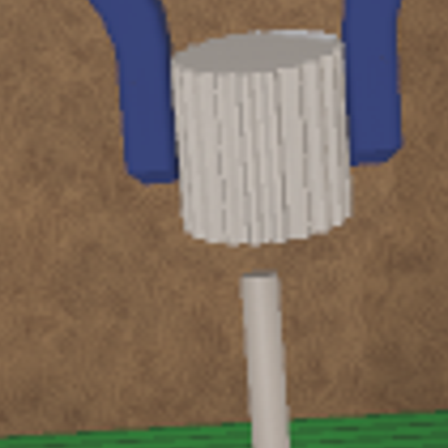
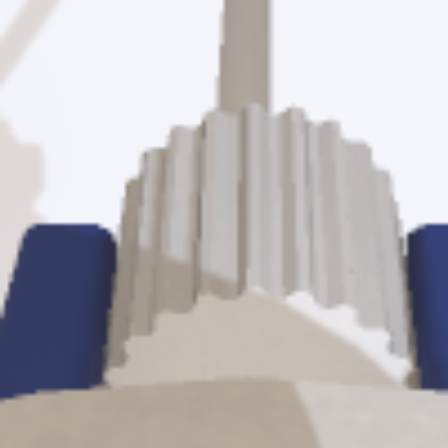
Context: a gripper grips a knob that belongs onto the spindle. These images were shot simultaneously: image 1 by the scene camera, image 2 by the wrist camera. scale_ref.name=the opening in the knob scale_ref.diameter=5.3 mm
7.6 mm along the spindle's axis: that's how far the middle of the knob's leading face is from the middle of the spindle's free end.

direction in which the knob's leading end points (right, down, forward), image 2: [-0.01, -0.60, 0.80]
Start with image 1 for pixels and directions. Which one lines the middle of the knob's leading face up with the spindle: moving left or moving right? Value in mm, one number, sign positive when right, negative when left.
-2
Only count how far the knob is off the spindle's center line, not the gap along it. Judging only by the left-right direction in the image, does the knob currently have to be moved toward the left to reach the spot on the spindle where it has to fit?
Yes
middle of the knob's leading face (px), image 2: [260, 220]
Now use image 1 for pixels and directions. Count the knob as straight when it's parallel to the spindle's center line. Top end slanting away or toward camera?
toward
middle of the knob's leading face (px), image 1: [267, 218]
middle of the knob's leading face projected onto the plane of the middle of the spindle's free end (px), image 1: [271, 274]
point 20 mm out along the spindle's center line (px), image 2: [237, 293]
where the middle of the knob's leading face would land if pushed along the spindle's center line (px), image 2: [260, 177]
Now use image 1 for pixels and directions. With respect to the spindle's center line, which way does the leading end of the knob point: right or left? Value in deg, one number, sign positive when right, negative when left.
0
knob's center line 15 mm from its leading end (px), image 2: [260, 340]
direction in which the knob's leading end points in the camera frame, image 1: [0.14, 0.89, 0.43]
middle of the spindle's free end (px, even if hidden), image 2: [241, 171]
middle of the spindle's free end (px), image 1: [259, 274]
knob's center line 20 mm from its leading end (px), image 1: [257, 72]
